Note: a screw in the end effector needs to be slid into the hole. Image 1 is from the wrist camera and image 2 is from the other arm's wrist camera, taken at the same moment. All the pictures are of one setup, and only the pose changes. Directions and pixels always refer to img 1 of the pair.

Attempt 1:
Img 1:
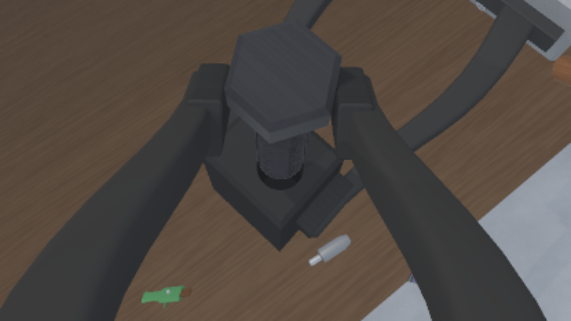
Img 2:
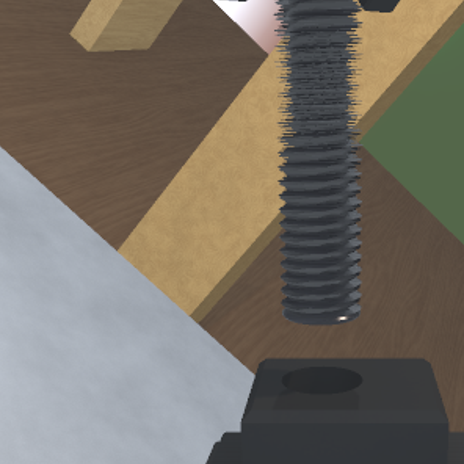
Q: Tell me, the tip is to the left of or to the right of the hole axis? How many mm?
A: 0.0 mm
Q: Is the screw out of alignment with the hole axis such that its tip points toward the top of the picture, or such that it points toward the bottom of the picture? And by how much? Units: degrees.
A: 0 deg

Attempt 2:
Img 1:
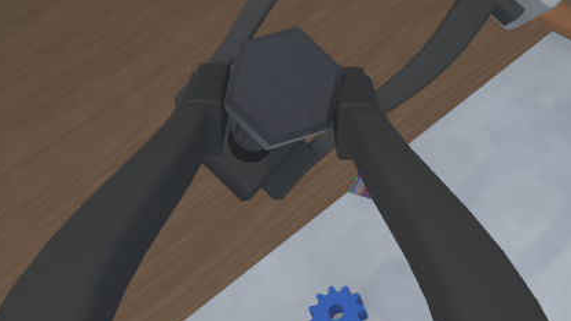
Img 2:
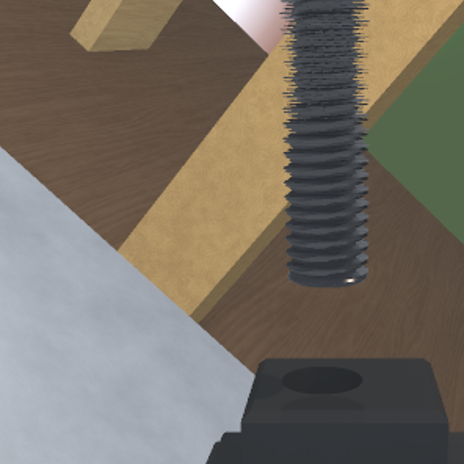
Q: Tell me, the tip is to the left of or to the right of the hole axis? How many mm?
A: Left, 0.1 mm
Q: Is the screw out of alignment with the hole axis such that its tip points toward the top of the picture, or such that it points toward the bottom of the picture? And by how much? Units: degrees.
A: Down, 1 deg

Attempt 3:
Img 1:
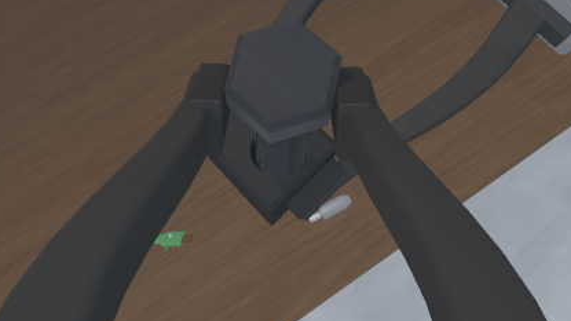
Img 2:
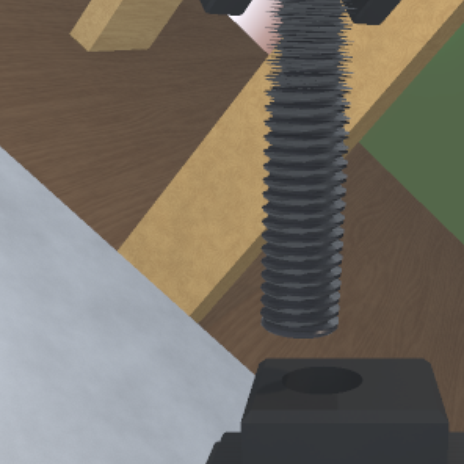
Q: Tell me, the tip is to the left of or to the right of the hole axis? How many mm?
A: Right, 2.3 mm
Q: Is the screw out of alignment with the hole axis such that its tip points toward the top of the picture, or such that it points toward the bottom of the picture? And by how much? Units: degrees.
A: Down, 5 deg

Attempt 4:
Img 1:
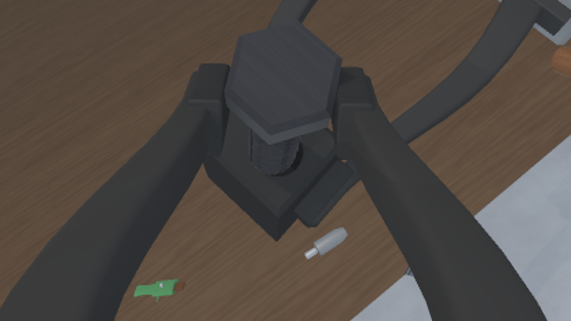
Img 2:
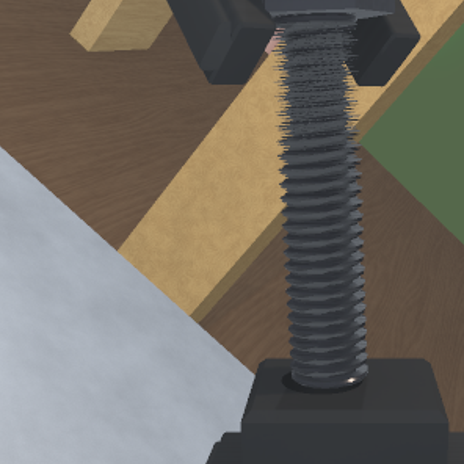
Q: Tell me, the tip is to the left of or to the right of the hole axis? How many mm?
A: Left, 2.0 mm
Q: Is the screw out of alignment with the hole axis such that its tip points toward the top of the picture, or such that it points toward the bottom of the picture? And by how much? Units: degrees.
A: Up, 1 deg
